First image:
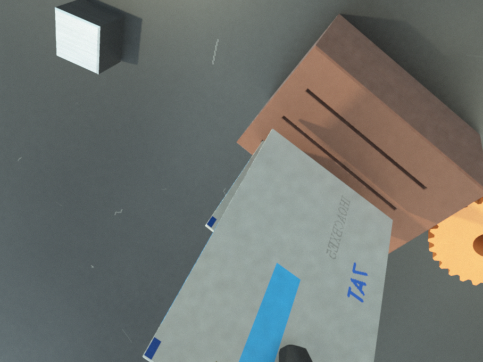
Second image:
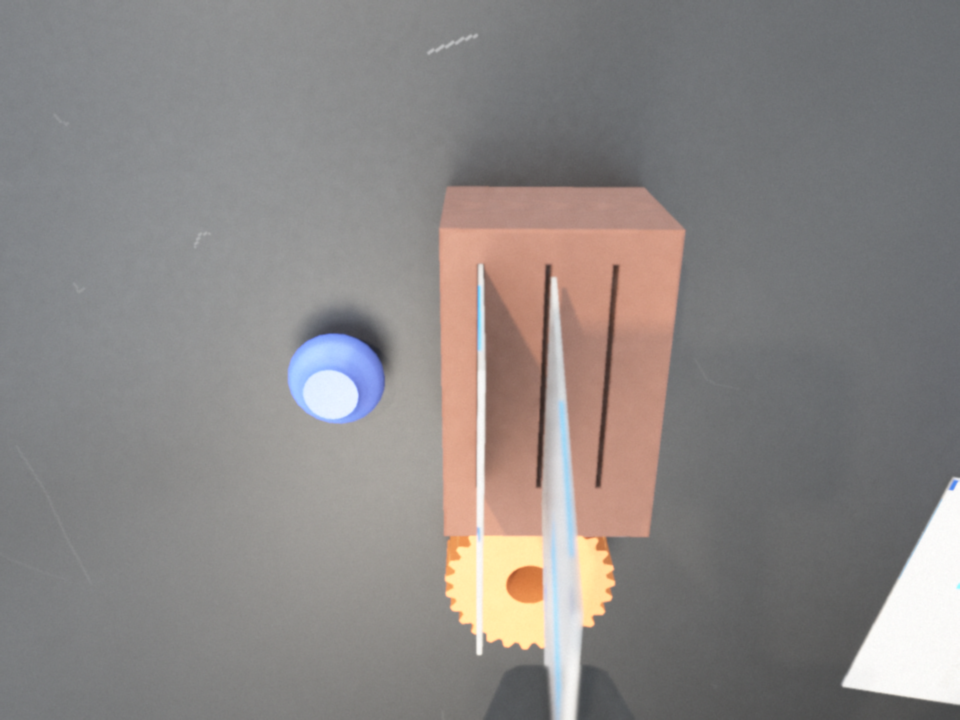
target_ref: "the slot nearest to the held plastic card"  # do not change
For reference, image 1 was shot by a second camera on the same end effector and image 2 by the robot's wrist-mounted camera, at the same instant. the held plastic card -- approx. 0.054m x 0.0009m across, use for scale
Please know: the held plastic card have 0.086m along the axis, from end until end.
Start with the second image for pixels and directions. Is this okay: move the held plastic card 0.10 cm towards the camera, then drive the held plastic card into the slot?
Not yet. That move goes the wrong way. Tilt the held plastic card's rear end 4 degrees right and 2 degrees towards the camera, pivoting on its leading end. Move the held plastic card 0.10 cm away from the camera. Then push it straight in.
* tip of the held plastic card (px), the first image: [333, 175]
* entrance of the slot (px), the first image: [339, 164]
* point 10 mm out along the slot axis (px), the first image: [334, 178]
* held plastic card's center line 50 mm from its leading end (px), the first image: [297, 288]
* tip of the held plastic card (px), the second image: [548, 399]
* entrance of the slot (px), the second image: [543, 383]
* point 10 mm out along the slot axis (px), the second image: [547, 404]
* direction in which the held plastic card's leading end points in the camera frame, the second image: [0.06, -0.46, 0.89]
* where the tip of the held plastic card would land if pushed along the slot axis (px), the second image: [544, 379]
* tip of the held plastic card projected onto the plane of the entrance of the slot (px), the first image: [338, 161]
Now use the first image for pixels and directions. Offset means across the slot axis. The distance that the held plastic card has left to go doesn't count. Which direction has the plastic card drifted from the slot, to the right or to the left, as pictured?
It has drifted to the left.
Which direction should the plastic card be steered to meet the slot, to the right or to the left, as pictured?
It should be steered to the right.
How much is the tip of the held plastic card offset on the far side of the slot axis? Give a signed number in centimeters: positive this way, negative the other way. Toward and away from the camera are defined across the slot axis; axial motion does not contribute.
-0.07
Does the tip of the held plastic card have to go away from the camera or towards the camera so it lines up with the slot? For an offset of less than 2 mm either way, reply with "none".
none
